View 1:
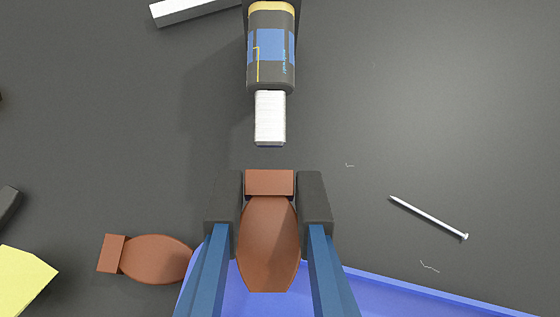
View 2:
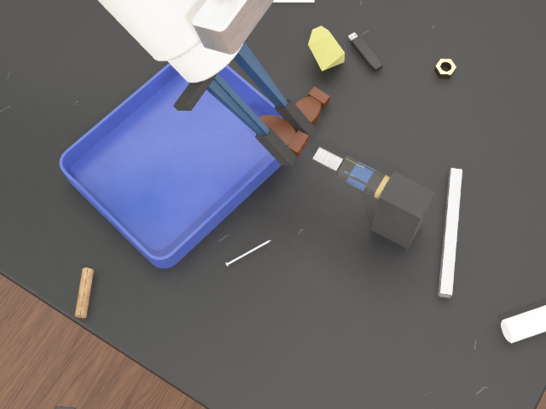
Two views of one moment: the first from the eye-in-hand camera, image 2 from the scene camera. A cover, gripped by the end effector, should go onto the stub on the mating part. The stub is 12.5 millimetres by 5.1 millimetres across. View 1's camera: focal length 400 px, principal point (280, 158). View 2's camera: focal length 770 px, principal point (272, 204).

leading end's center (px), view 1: (269, 173)
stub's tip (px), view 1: (269, 146)
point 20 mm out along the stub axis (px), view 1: (269, 197)
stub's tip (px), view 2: (315, 152)
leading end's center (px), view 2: (303, 146)
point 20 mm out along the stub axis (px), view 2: (293, 141)
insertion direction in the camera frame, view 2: [0.86, 0.46, -0.21]
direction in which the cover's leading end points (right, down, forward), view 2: [0.86, 0.46, -0.21]
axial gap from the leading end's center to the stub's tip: 10.6 mm
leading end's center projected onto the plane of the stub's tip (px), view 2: (315, 152)
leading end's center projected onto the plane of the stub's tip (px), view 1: (269, 146)

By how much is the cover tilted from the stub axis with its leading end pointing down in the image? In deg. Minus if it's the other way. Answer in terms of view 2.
0

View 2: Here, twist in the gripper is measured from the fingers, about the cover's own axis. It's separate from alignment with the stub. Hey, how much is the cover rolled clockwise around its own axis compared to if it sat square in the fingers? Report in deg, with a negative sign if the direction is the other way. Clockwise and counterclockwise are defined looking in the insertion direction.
0

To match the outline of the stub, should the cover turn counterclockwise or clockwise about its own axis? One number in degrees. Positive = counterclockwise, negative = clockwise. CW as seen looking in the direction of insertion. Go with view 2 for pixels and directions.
0
